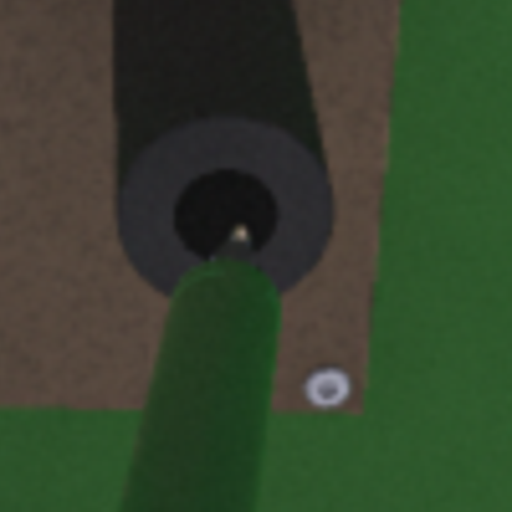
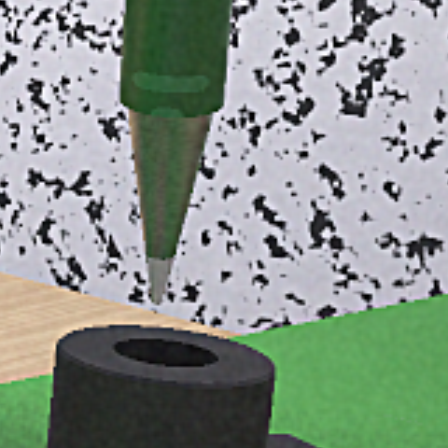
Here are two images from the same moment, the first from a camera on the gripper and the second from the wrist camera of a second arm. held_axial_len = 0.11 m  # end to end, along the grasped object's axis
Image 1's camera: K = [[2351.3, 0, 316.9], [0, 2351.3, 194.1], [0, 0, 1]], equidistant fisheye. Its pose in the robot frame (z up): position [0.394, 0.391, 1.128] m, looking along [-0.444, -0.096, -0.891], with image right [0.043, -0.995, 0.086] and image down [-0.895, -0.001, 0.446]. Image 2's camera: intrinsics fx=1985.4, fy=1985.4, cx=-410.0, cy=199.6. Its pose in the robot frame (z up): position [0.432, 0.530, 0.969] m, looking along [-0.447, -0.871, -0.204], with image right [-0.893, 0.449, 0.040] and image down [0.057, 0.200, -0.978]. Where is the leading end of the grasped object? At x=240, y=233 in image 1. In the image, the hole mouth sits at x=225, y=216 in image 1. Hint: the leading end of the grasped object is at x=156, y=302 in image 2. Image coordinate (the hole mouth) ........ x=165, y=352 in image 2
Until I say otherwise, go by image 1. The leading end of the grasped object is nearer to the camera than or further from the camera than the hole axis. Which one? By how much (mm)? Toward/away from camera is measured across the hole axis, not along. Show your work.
Image 1: leading end at x=240, y=233, hole at x=225, y=216
Image 2: leading end at x=156, y=302, hole at x=165, y=352
Let g be the gap along the axis, d the offset away from image 1's camera, and s the offset to the right in image 1
s ≈ 1.3 mm
In image 1 it looks 1.9 mm out along the axis: 0.46 g + 0.89 d - 0.01 s = 1.9
In image 2 it looks 5.2 mm out along the axis: 0.97 g + 0.2 d + 0.16 s = 5.2
Solving: g = 5.3 mm, d = -0.6 mm
Answer: nearer, 0.6 mm

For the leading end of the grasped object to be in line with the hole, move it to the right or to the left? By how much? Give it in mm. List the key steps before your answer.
Leading end at x=240, y=233, hole at x=225, y=216
Gap along the axis ≈ 5.2 mm
Pushed straight in, it lands at x=237, y=210
Its miss has a component of 12.5 px to the right
Scale that way ≈ 9.7 px/mm
Offset = 12.5 / 9.7 = 1.3 mm
Answer: left, 1.3 mm

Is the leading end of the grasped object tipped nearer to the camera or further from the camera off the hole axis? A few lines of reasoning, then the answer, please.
If it were straight, the grasped object would be seen about 28° from end-on
It's seen about 19° from end-on
Its rear end leans 28 - 19 = 9° nearer to the camera, so its leading end points further from the camera
Answer: further

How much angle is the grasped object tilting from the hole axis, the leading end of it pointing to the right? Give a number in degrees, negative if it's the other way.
+6
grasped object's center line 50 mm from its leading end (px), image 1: x=203, y=429
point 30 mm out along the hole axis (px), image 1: x=242, y=364
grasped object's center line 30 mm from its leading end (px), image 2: x=176, y=32
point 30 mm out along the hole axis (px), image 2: x=193, y=73
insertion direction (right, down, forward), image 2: [-0.04, 0.98, 0.20]
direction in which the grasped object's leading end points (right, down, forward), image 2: [0.04, 0.93, 0.37]
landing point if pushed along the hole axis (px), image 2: x=151, y=350
